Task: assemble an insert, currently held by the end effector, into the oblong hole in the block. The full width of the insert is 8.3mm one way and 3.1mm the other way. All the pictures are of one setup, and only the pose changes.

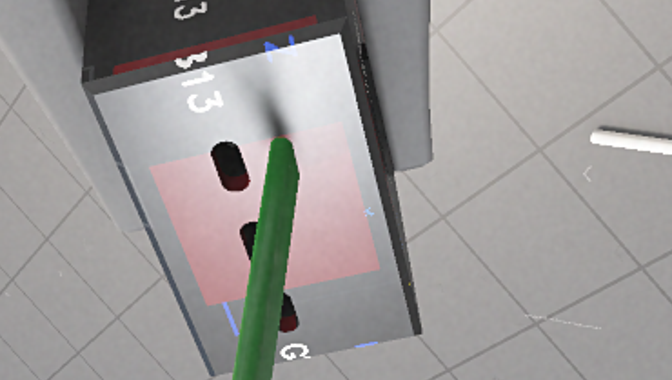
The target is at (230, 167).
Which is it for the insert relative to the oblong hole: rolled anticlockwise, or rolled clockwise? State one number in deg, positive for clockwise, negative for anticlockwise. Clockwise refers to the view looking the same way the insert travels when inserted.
3
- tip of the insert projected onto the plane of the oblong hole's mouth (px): (284, 153)

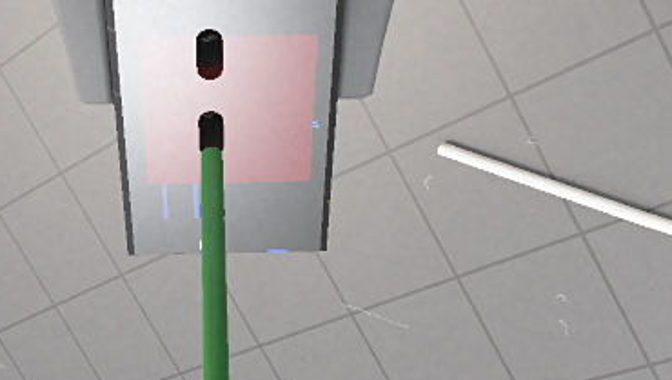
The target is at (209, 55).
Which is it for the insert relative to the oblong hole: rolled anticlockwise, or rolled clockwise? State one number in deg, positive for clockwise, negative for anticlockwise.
0
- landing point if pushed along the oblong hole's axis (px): (209, 55)

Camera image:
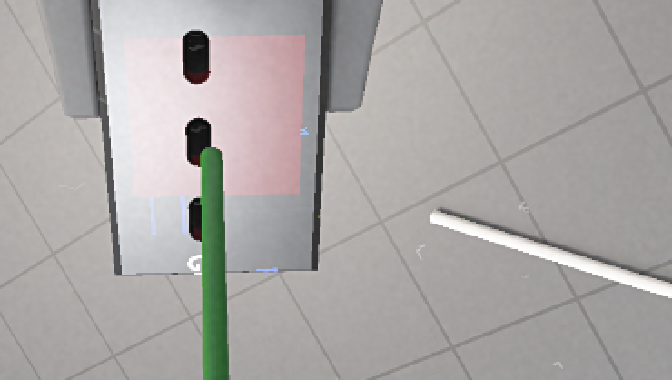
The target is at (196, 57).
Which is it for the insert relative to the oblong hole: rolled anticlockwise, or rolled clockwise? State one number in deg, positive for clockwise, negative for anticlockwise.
0
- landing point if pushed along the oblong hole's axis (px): (208, 76)

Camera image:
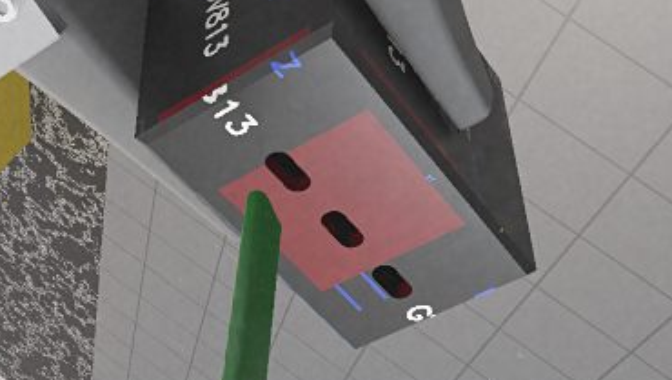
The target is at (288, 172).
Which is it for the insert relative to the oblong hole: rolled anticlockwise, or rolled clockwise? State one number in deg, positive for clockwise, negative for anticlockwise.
13
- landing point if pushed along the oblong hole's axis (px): (264, 147)

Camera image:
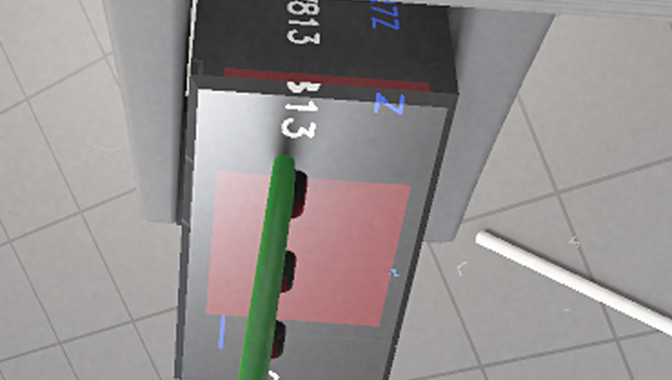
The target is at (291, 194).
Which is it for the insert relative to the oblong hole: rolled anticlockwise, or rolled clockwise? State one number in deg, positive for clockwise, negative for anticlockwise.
-4
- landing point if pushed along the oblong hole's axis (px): (283, 172)

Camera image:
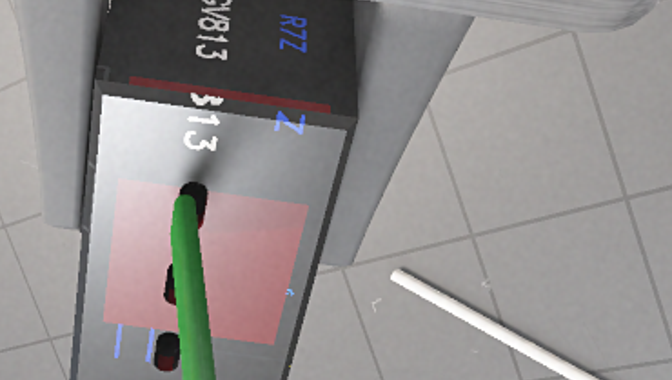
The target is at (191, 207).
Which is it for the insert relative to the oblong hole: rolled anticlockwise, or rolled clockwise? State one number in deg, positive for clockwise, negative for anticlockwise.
-1
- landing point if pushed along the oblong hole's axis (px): (183, 213)
